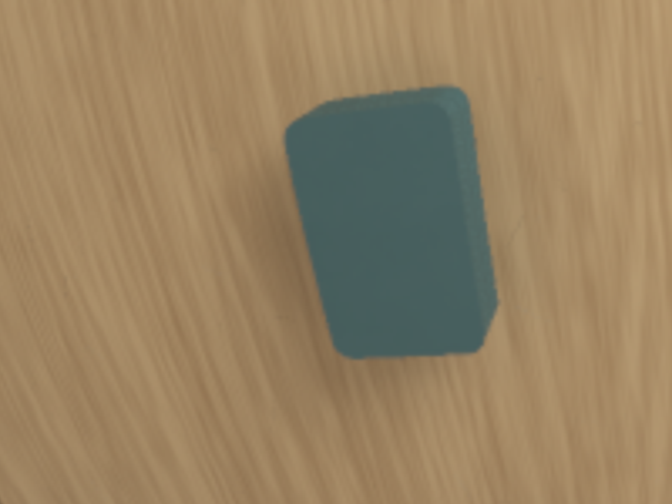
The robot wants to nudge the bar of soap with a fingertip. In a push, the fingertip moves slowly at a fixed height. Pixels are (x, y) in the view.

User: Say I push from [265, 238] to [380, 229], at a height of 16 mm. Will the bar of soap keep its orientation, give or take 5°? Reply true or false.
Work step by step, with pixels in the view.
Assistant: In the view, it goes mostly right.
The center of mass is at [396, 226]. Projected to the push's height, it's at [393, 229].
The push's line passes through the center of mass.
Pushing right, through the center of mass, slides it with almost no turn.
Answer: true
